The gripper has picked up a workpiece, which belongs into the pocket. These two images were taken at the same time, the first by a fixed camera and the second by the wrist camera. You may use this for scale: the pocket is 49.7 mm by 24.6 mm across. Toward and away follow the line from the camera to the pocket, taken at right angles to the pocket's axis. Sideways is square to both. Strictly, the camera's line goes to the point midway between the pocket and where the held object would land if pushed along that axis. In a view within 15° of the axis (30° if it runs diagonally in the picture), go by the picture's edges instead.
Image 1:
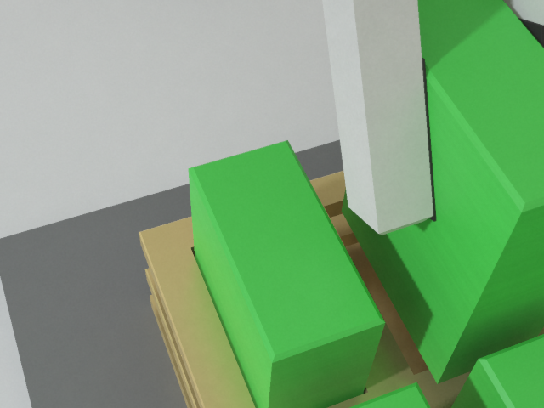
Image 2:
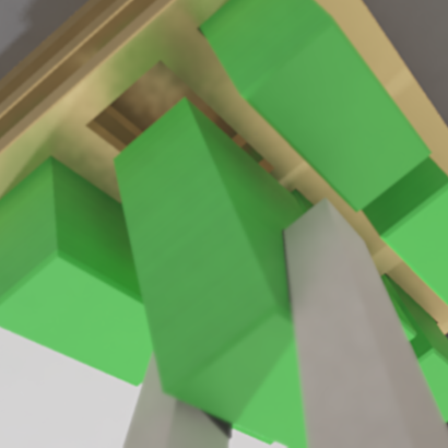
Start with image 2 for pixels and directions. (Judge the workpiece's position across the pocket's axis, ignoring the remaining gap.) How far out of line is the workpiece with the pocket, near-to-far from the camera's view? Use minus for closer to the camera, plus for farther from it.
+6 mm
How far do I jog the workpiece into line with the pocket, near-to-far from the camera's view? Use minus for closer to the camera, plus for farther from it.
-6 mm
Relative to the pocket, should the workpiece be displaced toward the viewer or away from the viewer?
Toward the viewer
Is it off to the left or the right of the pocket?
right
